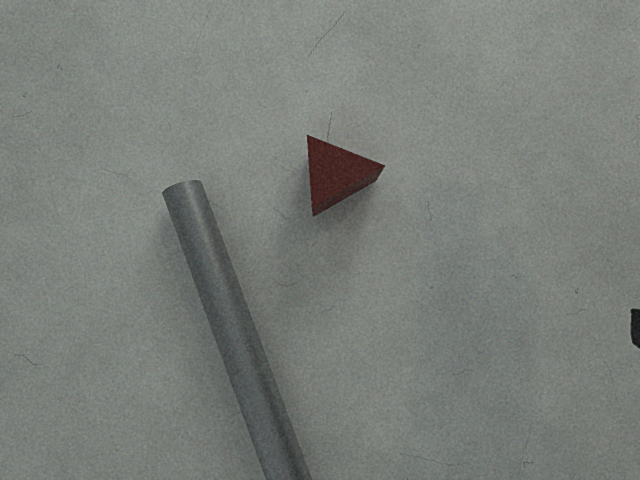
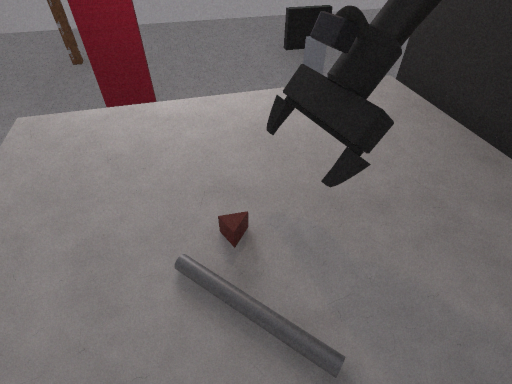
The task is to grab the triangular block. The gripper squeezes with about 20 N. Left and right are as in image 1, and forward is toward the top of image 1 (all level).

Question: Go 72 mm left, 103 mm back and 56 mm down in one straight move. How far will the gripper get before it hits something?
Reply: All the way
